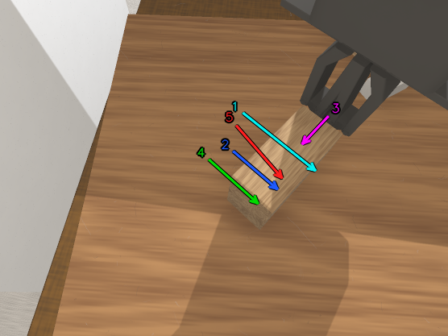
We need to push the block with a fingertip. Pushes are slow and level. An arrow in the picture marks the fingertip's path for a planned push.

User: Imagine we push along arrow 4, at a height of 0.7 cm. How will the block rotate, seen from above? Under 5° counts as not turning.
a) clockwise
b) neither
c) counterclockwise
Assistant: c
